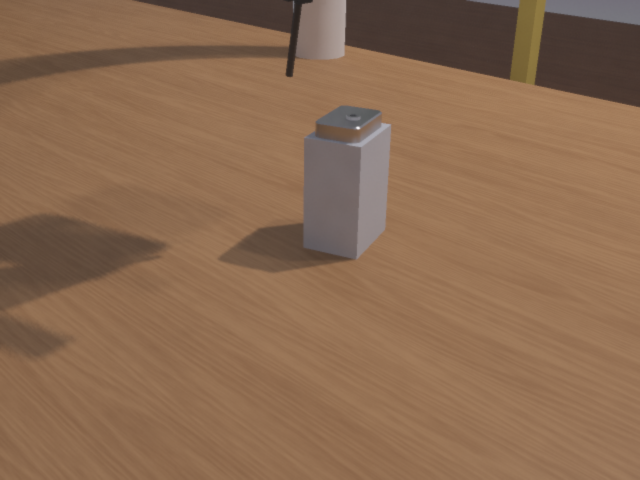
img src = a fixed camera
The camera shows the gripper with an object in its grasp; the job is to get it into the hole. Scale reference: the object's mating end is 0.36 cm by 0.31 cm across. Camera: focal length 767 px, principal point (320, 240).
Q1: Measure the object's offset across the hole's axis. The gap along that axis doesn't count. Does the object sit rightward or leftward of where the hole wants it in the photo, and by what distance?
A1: Leftward, 32.0 mm
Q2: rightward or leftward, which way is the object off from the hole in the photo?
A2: leftward
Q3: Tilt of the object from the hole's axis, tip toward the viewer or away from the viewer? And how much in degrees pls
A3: 3° away
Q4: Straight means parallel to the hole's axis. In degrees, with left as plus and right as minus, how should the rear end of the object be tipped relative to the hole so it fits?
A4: +7°
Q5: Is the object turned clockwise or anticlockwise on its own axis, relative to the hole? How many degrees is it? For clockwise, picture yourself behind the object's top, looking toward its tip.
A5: Unclear from this view: somewhere between 20° clockwise and 43° anticlockwise. I'd look again from closer, or from another side.
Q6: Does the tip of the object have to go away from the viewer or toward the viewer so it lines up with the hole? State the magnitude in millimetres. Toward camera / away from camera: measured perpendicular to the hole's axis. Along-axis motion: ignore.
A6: 1.5 mm toward
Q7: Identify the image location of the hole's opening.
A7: (353, 115)
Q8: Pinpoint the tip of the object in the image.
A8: (289, 76)
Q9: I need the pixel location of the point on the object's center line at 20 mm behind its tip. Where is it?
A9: (294, 35)
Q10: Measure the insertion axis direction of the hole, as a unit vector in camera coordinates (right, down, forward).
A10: [-0.02, 0.90, 0.44]
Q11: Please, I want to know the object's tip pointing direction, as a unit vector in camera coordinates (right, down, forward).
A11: [-0.14, 0.86, 0.49]
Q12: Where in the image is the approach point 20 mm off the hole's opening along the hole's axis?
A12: (355, 75)
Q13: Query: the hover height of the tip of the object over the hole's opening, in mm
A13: 18.7
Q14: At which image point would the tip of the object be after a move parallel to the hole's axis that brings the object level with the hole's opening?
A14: (289, 113)
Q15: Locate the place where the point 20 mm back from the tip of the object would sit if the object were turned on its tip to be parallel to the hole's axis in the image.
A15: (288, 34)
